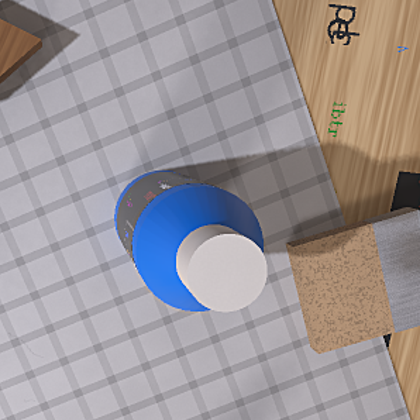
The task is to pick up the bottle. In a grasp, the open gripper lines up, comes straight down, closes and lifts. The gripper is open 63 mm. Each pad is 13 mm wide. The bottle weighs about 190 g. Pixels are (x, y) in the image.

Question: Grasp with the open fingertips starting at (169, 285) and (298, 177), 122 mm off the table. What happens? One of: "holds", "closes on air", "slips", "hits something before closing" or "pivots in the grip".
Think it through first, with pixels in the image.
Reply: Way in: clear.
The fingers overlap it by 26 mm from their tips.
Width at the pads: 33 mm
Once gripped, the pads press on it about 30° from head-on.
Weight: about 190 g
Center of mass: (181, 234), 3 mm horizontally from the middle of where it's gripped
The pads can hold that.
Answer: holds
